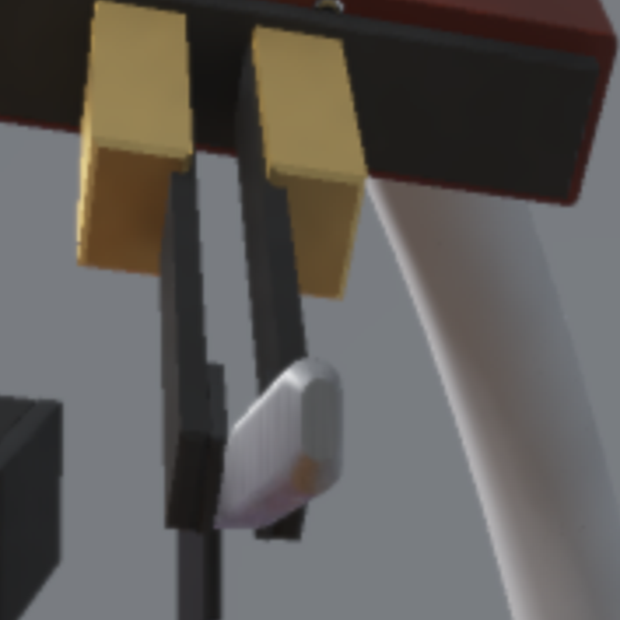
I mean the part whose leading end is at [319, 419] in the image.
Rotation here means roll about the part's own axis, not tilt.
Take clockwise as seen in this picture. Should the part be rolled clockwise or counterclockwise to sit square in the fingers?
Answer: Clockwise
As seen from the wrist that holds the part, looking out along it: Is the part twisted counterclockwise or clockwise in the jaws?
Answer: Clockwise
